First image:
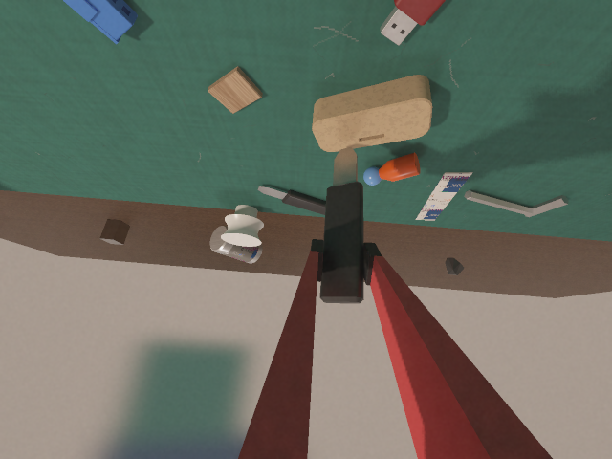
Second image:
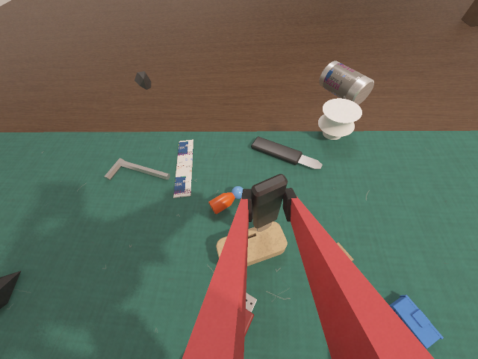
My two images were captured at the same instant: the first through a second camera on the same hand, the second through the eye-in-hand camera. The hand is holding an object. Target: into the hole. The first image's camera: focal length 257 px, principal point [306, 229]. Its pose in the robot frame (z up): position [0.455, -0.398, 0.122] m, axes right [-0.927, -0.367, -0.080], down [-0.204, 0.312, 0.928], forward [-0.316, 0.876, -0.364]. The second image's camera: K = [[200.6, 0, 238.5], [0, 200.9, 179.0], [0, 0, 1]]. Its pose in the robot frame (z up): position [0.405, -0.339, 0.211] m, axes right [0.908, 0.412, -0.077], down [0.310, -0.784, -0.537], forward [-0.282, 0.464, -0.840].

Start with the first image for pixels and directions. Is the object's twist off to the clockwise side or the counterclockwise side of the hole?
counterclockwise

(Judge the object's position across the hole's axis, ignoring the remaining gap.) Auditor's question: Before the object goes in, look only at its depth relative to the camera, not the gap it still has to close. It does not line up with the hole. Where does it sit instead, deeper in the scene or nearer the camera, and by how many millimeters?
Deeper in the scene, 3 mm

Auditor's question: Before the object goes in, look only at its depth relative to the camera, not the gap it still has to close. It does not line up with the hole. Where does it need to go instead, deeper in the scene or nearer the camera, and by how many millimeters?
Nearer the camera, 3 mm

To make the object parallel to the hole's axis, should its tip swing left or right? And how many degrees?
0 deg

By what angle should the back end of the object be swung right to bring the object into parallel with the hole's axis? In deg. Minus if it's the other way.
0

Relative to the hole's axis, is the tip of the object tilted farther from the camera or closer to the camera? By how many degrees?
Farther, 3 deg

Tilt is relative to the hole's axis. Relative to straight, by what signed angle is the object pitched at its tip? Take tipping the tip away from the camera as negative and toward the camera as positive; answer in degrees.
-3°

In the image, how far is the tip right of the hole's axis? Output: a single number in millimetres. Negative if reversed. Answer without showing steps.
-17

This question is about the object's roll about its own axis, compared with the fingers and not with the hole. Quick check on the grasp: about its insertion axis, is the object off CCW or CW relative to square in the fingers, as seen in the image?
CCW

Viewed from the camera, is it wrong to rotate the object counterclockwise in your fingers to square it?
Yes

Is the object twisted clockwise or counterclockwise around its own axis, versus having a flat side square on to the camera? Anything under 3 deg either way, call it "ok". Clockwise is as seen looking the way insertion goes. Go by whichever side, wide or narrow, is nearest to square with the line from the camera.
Counterclockwise
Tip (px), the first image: [345, 148]
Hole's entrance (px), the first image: [371, 138]
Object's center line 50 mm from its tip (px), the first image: [343, 213]
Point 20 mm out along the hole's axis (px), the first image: [372, 163]
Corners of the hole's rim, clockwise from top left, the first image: [358, 138], [384, 134], [384, 137], [359, 141]
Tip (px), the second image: [263, 229]
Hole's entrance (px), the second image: [248, 236]
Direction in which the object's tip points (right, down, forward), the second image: [0.07, 0.49, 0.87]
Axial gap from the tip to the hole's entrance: 5 mm
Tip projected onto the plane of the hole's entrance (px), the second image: [263, 231]
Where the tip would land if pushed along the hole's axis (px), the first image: [346, 143]

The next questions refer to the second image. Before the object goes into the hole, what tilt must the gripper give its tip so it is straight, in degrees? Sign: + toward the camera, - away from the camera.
+3°

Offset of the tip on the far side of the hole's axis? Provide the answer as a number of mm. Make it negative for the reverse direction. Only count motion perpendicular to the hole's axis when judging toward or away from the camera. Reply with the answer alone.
6

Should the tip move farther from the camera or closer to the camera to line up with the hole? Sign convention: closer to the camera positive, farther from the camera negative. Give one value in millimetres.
6
